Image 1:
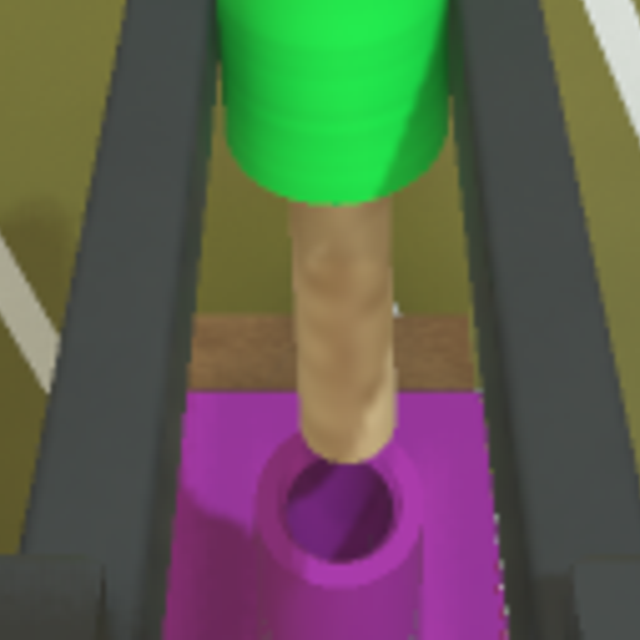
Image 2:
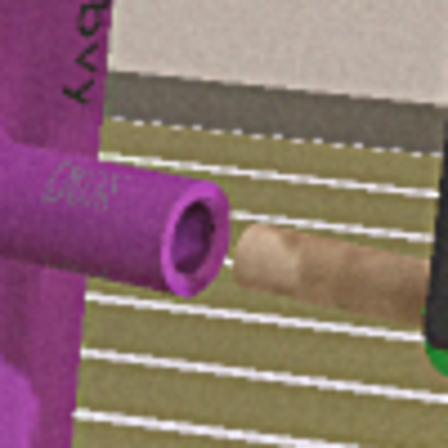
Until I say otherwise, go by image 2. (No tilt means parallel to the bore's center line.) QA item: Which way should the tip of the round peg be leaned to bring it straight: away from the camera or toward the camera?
The tip should be leaned 2.1° away from the camera.
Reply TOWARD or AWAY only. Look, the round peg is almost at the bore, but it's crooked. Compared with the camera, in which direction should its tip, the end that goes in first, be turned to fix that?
AWAY
